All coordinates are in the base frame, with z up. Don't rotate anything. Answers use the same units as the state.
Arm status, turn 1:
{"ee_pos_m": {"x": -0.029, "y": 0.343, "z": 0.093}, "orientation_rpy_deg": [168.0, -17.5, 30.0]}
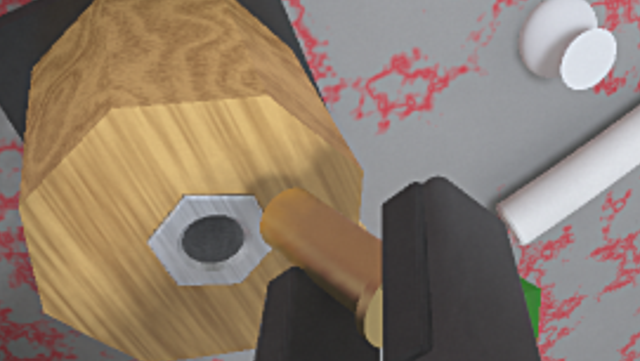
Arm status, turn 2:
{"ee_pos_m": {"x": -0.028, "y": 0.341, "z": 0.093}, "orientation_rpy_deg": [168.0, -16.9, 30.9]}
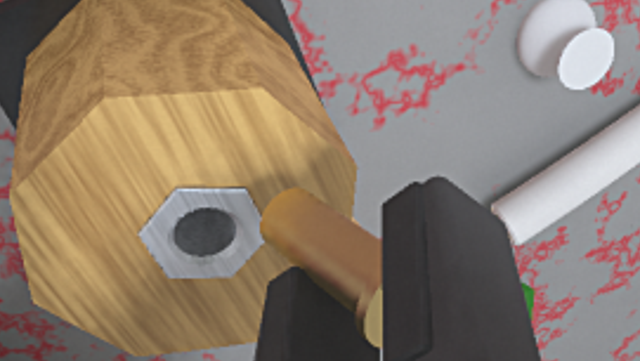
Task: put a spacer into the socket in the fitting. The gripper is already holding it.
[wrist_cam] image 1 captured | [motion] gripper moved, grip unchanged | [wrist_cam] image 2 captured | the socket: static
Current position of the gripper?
{"x": -0.028, "y": 0.341, "z": 0.093}
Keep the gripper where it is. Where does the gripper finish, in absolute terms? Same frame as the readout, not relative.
{"x": -0.028, "y": 0.341, "z": 0.093}
